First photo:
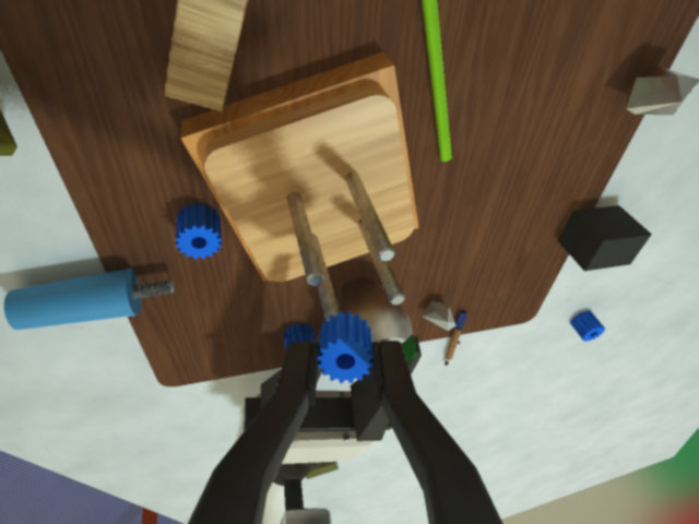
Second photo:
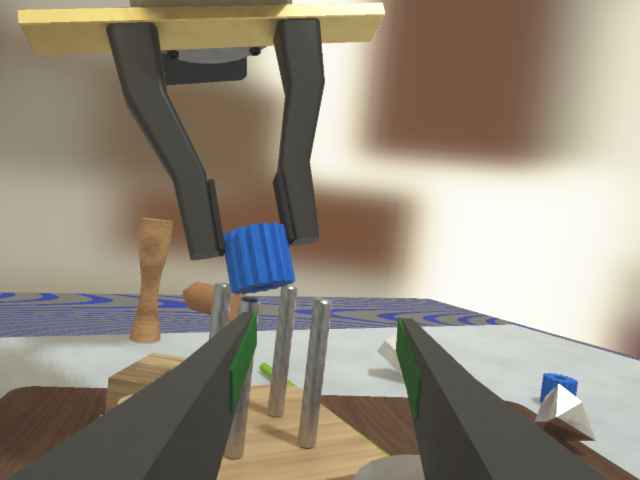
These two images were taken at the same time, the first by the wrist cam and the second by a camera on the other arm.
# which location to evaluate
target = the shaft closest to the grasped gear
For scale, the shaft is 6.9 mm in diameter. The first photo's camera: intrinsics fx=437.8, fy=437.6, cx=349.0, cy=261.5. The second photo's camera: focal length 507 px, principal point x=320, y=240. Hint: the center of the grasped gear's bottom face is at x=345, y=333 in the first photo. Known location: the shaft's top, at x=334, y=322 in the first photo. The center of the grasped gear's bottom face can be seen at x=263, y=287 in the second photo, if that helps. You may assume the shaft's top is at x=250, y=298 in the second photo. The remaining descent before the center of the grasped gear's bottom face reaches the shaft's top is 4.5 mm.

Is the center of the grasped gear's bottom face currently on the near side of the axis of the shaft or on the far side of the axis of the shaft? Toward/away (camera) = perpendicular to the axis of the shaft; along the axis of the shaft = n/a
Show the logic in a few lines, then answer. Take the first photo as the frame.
The first photo: leading end at x=345, y=333, shaft at x=334, y=322
The second photo: leading end at x=263, y=287, shaft at x=250, y=298
Let g be the gap along the axis, d the offset away from the first photo's camera, and s the offset to the right in the first photo
s ≈ 3.2 mm
In the first photo it looks 5.6 mm out along the axis: 0.8 g + 0.6 d - 0.01 s = 5.6
In the second photo it looks 4.0 mm out along the axis: 0.98 g - 0.17 d + 0.05 s = 4.0
Solving: g = 4.5 mm, d = 3.4 mm
So: far side

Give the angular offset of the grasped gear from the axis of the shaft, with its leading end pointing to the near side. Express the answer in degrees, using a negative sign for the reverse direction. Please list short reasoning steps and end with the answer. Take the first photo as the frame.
Leading end at x=345, y=333
10 mm back along its center line: x=345, y=347
If it were straight, that would be at x=351, y=352
The difference has a component of 4.9 px to the near side
At about 1.36 px/mm, that's 4.9 / 1.36 = 3.6 mm
Its rear end leans asin(3.6 / 10) = 21° that way, so its leading end points to the far side
So: -21

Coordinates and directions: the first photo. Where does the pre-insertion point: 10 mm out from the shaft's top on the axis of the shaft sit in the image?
x=339, y=341

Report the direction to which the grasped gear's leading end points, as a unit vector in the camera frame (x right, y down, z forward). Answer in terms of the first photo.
[-0.01, -0.43, 0.90]

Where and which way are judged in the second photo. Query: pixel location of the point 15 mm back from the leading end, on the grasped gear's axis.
x=256, y=244

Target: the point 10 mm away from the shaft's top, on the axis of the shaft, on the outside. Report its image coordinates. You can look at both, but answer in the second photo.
x=253, y=268

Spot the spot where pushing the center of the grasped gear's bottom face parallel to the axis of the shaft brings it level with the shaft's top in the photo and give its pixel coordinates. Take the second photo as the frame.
x=262, y=300

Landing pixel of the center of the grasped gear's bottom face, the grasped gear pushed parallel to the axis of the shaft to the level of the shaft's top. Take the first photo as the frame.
x=343, y=324

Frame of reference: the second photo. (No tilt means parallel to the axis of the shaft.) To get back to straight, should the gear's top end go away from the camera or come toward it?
Toward
